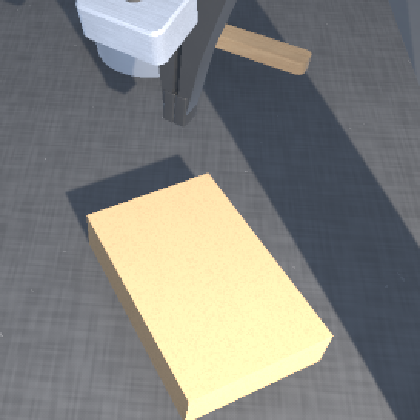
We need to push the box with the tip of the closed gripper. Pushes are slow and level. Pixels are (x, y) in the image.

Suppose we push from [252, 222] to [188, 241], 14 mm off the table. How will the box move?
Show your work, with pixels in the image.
In the image, it goes mostly left.
The center of mass is at [197, 284].
The push's line passes above the center of mass.
Pushing left, above the center of mass, turns it counterclockwise.
Answer: It slides, and turns counterclockwise by about 25° (seen from above).
